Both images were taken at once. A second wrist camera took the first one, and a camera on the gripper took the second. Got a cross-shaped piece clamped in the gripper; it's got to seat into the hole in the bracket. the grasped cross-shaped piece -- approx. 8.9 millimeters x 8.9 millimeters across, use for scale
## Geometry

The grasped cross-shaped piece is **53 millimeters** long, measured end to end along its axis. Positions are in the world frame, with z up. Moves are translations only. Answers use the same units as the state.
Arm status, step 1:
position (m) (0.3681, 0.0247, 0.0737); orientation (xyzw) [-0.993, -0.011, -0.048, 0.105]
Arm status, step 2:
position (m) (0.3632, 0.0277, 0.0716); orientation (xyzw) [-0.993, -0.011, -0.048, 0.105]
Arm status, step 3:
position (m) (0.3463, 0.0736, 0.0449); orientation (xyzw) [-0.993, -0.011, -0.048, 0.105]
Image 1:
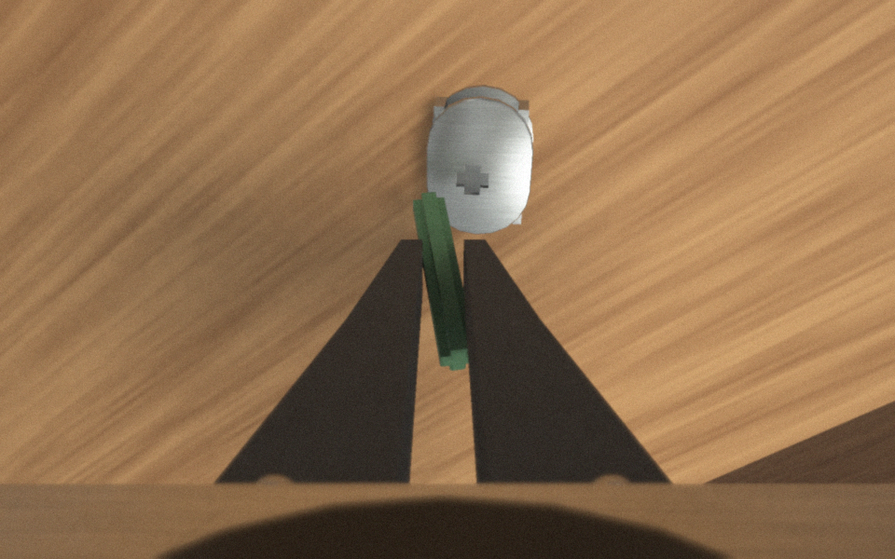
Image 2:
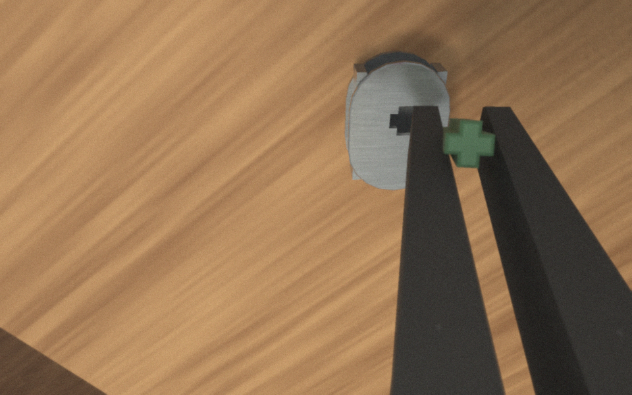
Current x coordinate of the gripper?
0.3463

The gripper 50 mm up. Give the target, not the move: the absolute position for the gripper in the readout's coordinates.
(0.3463, 0.0736, 0.0949)
